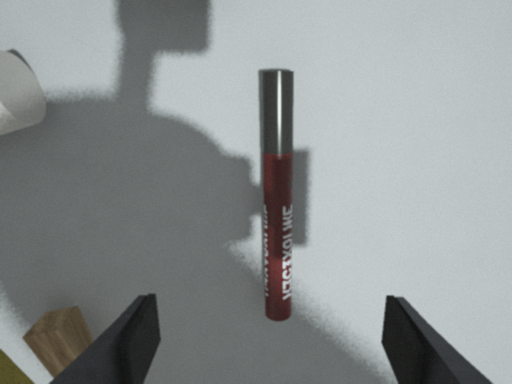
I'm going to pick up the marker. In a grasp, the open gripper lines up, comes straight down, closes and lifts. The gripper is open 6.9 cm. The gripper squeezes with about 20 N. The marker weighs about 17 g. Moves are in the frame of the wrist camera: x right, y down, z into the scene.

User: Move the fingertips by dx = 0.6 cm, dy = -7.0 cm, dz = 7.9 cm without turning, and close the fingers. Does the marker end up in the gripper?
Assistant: Yes
